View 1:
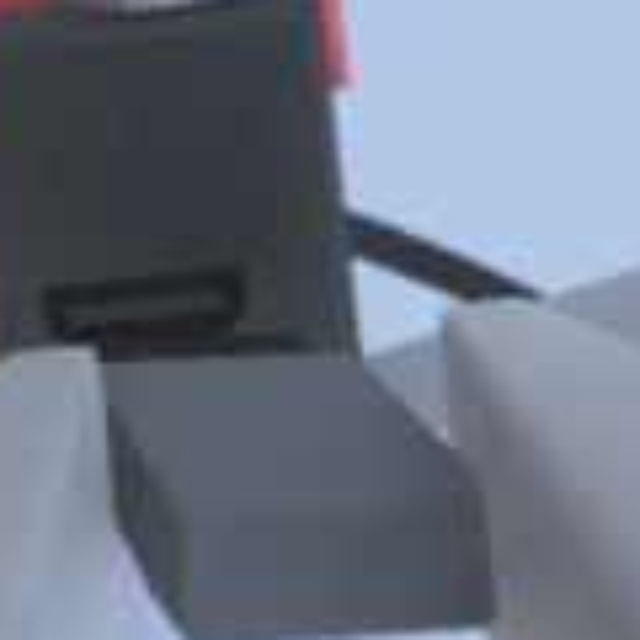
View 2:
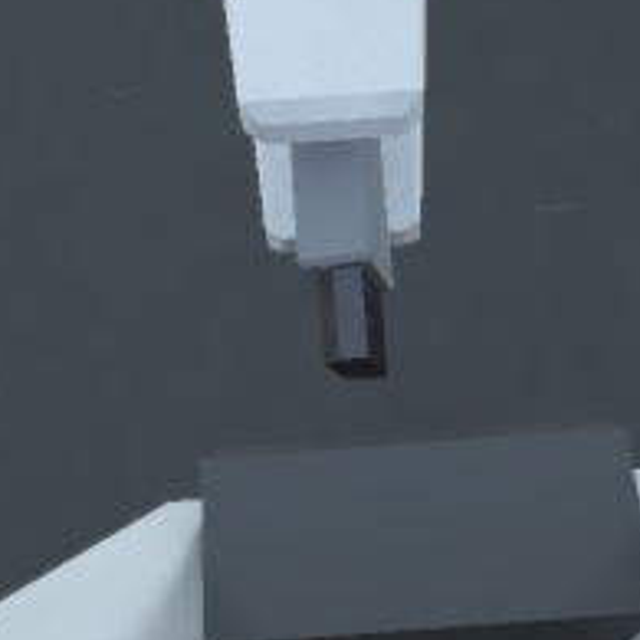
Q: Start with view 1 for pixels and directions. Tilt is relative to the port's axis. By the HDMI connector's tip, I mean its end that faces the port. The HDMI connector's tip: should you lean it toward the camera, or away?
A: toward
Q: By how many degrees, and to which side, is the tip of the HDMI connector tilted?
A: 13° to the left
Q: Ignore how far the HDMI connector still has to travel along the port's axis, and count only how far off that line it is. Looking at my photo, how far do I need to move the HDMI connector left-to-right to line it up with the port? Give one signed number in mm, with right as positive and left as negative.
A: -3 mm
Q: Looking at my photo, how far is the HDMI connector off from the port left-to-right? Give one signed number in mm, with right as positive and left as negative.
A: +3 mm
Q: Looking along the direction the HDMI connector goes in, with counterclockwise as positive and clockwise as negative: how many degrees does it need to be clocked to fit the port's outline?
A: 8°
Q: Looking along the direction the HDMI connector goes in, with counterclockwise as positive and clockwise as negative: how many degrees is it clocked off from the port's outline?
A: -8°
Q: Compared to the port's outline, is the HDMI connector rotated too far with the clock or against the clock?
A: with
